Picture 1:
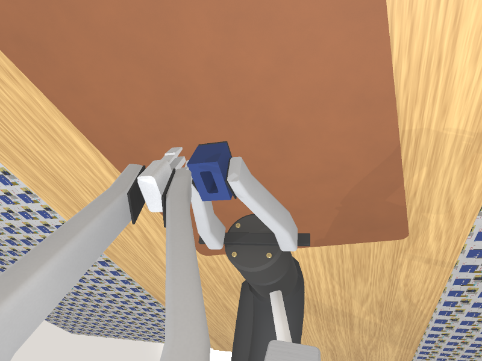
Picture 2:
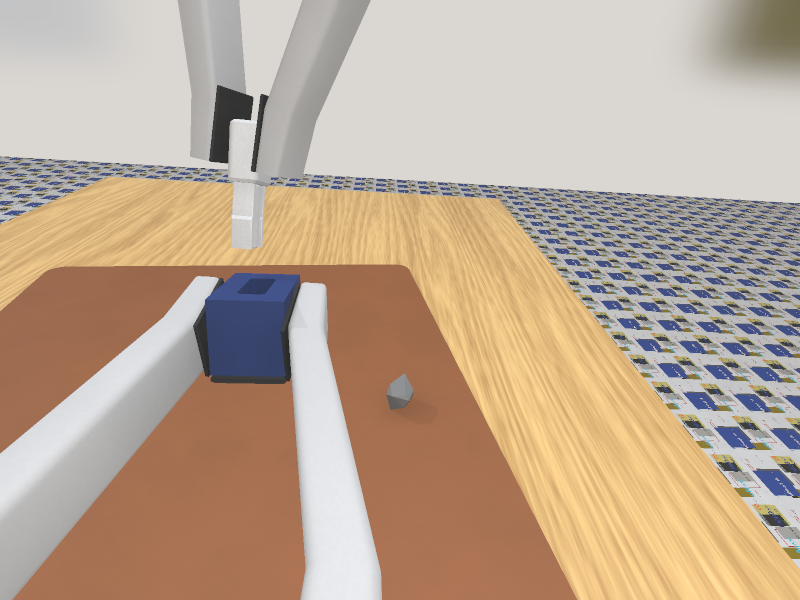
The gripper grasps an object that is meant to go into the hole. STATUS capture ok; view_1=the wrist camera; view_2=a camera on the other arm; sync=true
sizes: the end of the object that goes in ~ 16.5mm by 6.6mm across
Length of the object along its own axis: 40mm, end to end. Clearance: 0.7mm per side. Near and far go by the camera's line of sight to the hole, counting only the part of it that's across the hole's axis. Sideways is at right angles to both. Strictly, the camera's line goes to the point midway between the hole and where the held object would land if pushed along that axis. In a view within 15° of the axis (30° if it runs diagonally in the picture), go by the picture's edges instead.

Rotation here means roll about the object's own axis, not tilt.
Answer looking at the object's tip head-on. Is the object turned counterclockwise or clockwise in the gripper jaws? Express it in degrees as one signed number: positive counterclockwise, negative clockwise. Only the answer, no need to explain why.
-17
